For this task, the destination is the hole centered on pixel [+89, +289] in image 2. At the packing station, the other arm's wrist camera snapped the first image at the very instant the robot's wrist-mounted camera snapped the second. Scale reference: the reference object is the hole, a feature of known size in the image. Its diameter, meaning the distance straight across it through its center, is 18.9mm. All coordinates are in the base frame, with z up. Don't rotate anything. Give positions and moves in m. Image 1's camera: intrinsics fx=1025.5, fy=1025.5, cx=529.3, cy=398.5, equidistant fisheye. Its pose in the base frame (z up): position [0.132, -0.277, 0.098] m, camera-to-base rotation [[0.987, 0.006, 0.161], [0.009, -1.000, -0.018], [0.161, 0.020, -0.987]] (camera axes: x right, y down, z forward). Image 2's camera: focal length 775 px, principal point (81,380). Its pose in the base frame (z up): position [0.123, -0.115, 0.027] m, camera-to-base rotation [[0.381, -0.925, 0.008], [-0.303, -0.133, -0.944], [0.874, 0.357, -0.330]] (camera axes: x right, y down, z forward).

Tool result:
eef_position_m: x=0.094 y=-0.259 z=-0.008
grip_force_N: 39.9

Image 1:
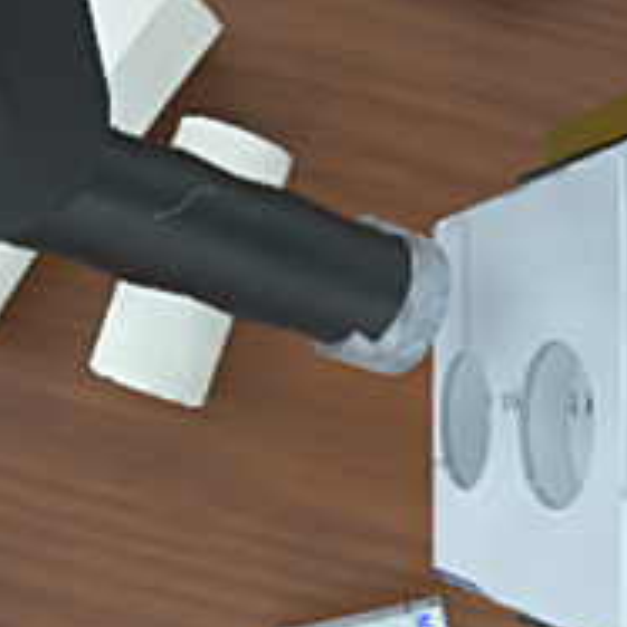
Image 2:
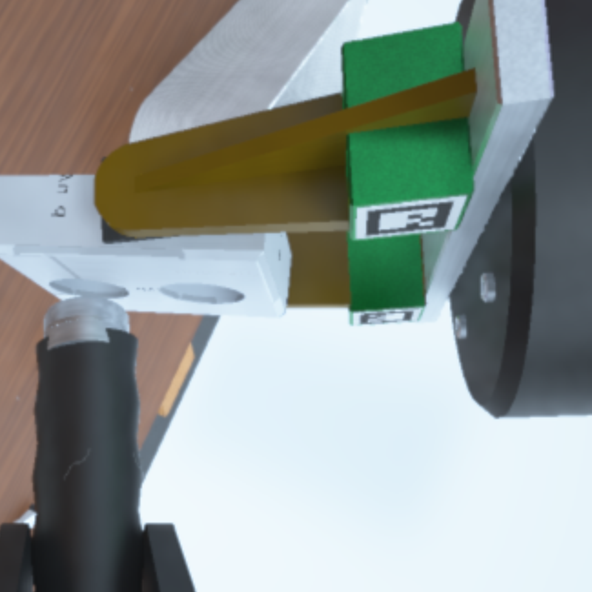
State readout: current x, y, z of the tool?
x=0.094 y=-0.259 z=-0.008
